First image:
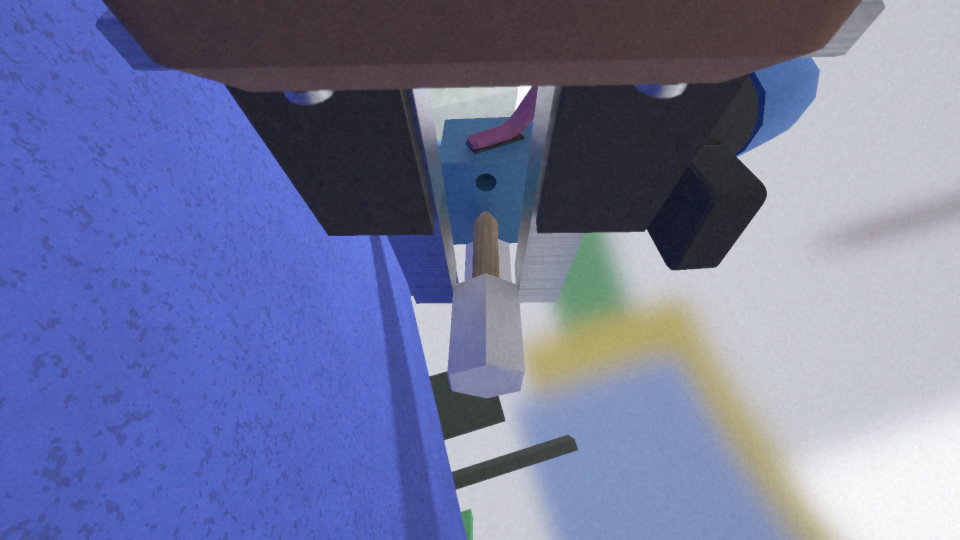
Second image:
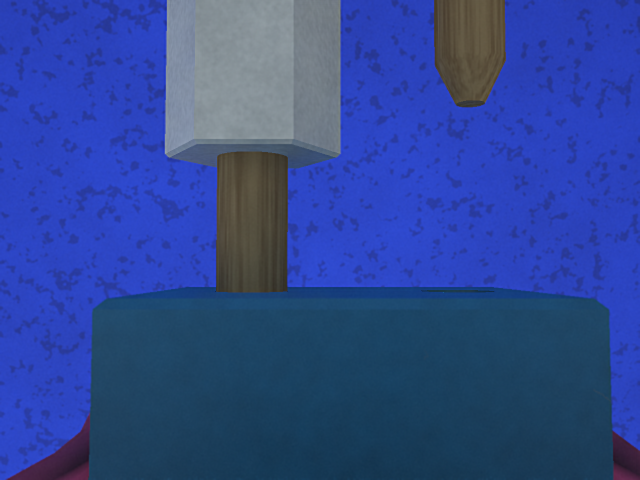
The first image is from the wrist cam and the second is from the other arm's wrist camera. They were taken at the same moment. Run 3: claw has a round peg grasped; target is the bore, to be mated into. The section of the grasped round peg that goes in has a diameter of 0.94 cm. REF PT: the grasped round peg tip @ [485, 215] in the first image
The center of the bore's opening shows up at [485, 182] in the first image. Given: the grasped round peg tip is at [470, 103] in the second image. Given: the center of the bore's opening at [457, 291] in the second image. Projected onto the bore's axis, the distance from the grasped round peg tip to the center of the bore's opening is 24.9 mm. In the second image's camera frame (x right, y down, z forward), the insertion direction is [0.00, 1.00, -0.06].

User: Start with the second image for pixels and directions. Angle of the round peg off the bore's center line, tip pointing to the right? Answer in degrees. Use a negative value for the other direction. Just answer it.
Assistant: 0
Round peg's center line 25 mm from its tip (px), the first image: [485, 261]
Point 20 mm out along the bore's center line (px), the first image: [486, 211]
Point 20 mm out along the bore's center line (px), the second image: [455, 140]
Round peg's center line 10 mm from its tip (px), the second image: [469, 30]
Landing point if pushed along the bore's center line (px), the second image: [472, 291]
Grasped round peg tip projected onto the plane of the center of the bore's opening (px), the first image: [485, 178]

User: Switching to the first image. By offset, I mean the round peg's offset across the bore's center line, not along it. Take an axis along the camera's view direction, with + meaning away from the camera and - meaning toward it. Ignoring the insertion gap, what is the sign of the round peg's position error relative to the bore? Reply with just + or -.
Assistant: -

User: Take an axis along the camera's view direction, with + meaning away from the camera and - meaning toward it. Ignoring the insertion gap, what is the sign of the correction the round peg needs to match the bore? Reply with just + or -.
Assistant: +
